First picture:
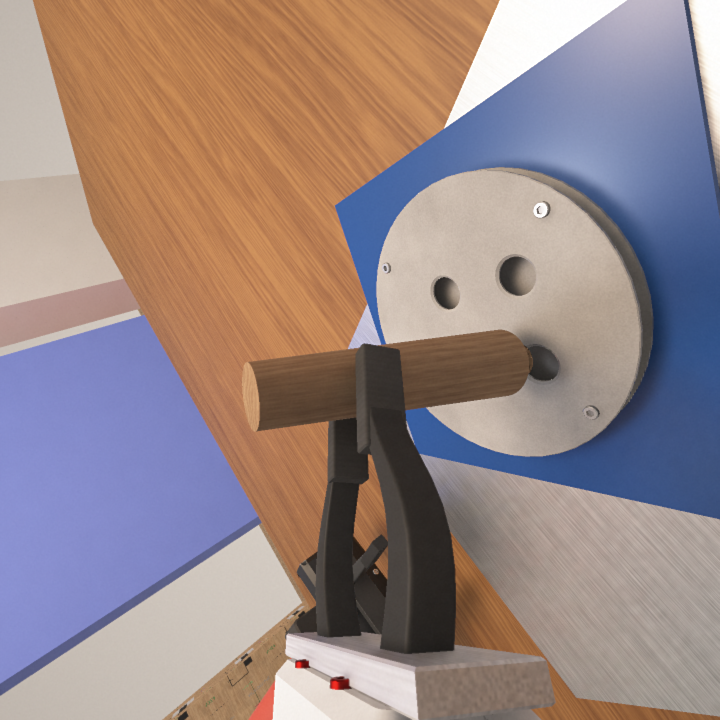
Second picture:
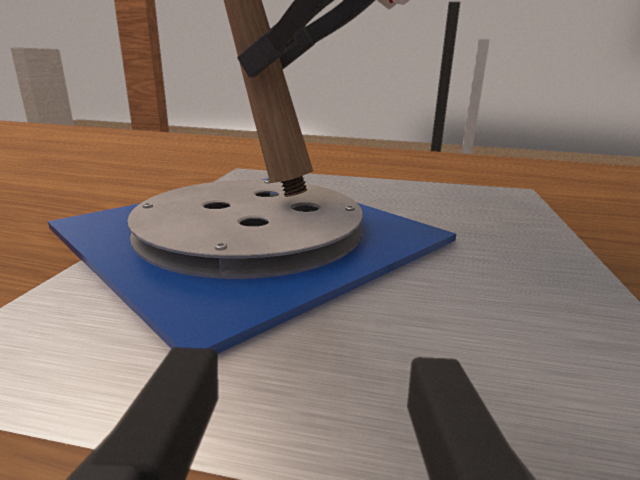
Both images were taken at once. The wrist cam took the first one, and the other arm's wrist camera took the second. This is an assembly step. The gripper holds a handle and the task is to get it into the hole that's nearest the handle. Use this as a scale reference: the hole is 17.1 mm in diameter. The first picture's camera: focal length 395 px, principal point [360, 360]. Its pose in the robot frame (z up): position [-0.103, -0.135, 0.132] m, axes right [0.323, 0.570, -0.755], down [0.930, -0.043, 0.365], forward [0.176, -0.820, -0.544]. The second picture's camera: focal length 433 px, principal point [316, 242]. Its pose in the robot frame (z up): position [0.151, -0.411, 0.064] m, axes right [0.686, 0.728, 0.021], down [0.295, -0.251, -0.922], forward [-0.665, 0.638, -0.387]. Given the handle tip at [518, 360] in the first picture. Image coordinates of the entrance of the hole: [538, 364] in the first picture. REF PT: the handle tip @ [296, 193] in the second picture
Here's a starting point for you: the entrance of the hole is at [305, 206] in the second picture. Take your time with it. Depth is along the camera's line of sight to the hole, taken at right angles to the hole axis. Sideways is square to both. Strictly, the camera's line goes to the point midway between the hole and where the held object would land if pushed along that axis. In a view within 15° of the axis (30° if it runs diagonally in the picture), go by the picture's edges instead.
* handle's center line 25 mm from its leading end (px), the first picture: [476, 366]
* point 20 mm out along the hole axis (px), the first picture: [514, 382]
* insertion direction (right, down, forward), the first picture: [0.76, -0.37, 0.54]
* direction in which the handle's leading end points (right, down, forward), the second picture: [0.25, 0.93, 0.25]
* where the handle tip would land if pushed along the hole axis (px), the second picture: [296, 206]
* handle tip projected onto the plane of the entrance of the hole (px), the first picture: [528, 353]
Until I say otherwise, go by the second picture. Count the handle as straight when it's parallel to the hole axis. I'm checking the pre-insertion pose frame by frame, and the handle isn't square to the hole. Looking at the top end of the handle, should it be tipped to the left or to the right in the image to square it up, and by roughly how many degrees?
To the right, about 16°
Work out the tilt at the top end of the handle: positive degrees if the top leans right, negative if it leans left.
-16°
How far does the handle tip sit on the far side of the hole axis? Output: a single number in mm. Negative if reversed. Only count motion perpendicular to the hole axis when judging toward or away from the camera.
1.8
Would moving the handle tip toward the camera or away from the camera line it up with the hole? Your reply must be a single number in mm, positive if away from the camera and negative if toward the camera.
-1.8
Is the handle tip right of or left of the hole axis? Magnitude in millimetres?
6.2 mm left
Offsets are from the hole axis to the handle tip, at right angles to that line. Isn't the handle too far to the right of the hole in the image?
No
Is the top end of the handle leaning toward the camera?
No
